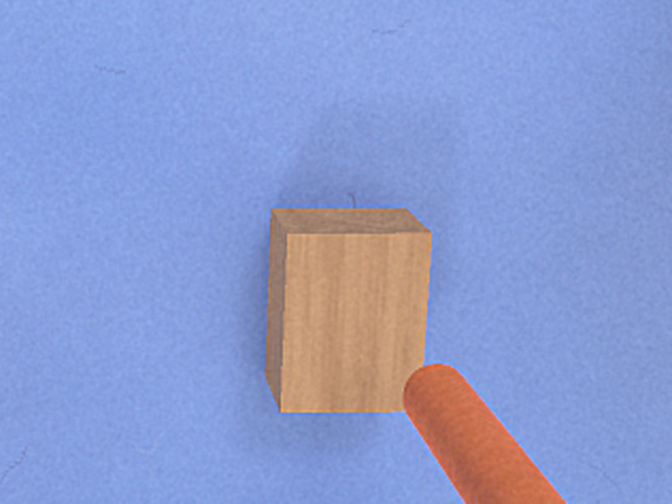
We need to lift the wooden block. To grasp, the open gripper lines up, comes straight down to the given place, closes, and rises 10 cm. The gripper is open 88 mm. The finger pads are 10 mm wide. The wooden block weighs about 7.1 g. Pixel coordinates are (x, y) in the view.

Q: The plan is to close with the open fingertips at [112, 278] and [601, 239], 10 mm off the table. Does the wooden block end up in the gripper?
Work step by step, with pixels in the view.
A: Way in: clear.
The fingers overlap it by 4 mm from their tips.
Width at the pads: 24 mm
Once gripped, the pads press on it about 5° from head-on.
Weight: about 7.1 g
Center of mass: [344, 308], 11 mm horizontally from the middle of where it's gripped
The pads can hold that.
Answer: Yes.
